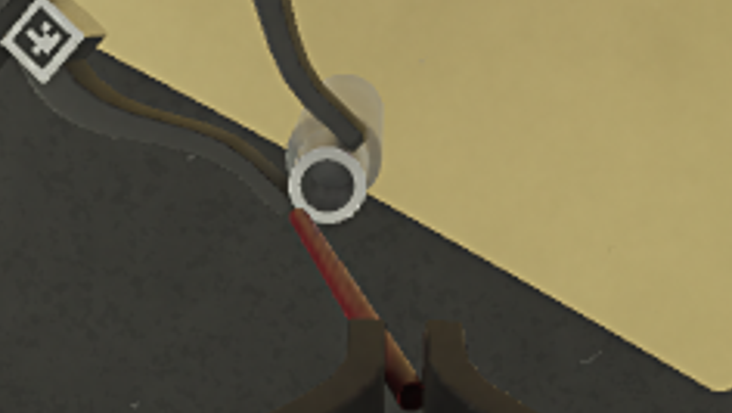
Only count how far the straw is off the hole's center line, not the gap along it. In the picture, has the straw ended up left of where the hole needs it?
Yes
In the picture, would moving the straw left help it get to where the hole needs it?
No
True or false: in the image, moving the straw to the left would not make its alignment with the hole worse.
False
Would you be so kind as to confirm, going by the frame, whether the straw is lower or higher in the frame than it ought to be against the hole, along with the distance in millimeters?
Lower, 2.4 mm
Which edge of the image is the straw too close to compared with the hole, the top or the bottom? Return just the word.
bottom
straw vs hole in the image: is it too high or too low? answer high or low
low
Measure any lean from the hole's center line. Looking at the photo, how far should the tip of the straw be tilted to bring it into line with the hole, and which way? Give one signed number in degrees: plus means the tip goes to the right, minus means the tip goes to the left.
12°
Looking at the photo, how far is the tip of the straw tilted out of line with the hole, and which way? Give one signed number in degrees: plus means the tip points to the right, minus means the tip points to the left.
-12°
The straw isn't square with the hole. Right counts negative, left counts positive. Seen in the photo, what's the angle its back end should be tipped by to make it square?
12°
